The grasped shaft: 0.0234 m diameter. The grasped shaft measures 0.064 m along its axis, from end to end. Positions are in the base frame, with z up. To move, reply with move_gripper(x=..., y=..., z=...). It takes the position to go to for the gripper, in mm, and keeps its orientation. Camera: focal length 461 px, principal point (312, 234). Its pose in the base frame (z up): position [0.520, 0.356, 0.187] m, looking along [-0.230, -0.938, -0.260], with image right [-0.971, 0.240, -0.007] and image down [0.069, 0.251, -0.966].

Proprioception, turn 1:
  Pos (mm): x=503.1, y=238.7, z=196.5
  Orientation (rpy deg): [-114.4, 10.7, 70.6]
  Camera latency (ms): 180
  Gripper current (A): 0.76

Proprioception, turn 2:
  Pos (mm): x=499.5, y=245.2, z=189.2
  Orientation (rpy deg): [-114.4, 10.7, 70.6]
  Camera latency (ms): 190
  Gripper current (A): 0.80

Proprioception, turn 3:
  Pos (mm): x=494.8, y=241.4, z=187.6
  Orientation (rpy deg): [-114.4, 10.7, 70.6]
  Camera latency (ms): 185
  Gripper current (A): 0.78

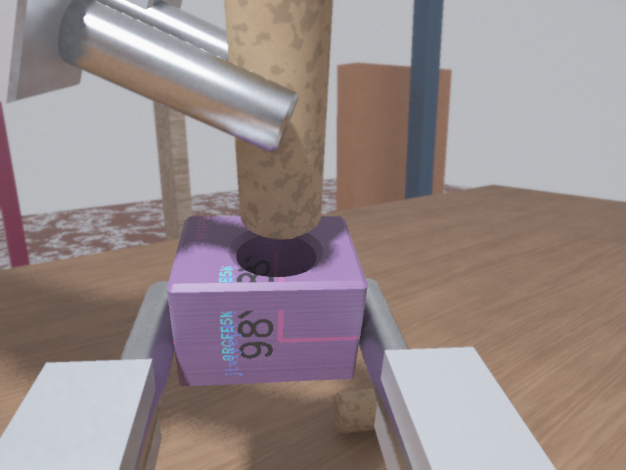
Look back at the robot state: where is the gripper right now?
x=494.8, y=241.4, z=187.6

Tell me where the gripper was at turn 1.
x=503.1, y=238.7, z=196.5

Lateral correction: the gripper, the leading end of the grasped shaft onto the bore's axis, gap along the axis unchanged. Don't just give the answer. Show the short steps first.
Now at x=494.8, y=241.4, z=187.6
Move by x=1.8, y=3.9, z=-1.1
x: 494.8 + 1.8 = 496.6
y: 241.4 + 3.9 = 245.3
z: 187.6 - 1.1 = 186.5
Final answer: move_gripper(x=496.6, y=245.3, z=186.5)
